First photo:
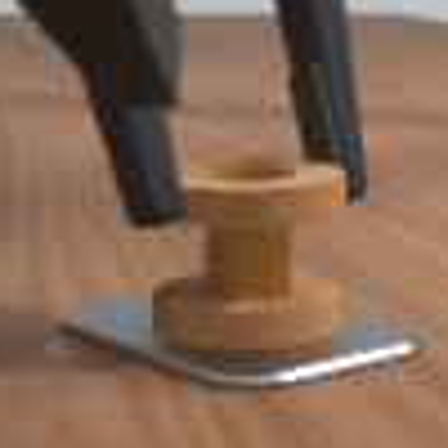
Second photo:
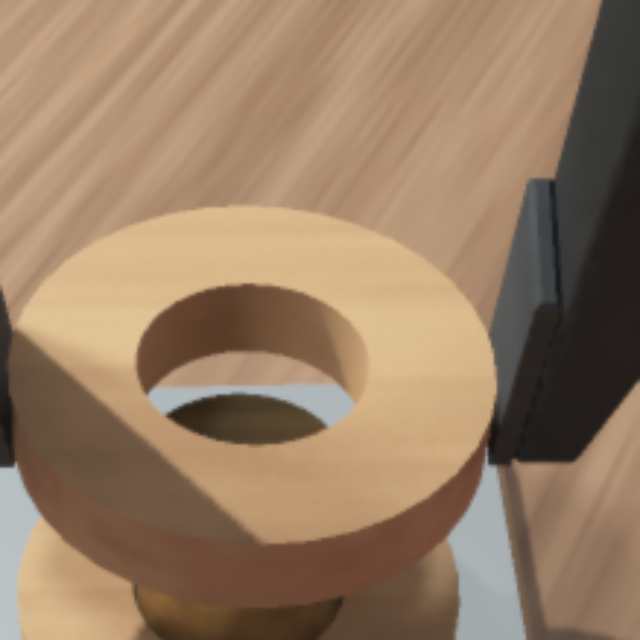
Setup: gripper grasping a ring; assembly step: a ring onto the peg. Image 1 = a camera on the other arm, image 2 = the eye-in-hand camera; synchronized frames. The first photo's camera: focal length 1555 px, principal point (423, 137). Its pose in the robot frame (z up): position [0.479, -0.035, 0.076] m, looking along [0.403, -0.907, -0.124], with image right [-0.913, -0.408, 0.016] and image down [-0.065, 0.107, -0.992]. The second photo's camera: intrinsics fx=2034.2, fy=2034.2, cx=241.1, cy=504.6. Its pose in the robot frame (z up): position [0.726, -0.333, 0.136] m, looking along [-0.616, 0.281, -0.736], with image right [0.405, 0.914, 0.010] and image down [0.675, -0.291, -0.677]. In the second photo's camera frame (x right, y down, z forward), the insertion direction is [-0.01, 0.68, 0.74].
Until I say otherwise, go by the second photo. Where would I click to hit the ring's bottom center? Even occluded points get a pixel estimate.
(249, 429)
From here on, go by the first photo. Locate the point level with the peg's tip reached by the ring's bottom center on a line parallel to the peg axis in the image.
(249, 224)
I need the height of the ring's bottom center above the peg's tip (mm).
3 mm
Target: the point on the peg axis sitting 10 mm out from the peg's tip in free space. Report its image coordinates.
(247, 171)
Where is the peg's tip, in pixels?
(247, 223)
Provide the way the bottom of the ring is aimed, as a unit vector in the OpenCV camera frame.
[0.00, 0.99, 0.14]
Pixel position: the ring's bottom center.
(249, 210)
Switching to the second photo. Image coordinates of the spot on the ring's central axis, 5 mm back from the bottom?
(251, 381)
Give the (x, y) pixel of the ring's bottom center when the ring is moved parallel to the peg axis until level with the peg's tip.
(249, 453)
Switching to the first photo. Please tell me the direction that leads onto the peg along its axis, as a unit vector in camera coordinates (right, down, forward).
[-0.02, 0.99, 0.12]
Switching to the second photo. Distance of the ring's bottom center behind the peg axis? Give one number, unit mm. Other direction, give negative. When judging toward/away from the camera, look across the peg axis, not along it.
2
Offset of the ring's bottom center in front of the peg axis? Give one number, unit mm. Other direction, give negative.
-2
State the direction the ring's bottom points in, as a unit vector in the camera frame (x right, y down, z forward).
[-0.03, 0.68, 0.74]
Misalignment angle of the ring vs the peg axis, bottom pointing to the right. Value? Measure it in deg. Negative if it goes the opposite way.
-1
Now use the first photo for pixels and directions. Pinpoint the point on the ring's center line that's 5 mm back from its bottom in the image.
(249, 184)
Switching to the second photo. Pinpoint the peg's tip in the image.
(240, 469)
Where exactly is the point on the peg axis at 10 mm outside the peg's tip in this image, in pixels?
(241, 375)
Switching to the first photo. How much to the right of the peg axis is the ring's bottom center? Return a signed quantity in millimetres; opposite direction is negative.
0
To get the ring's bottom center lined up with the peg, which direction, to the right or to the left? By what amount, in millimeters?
0 mm
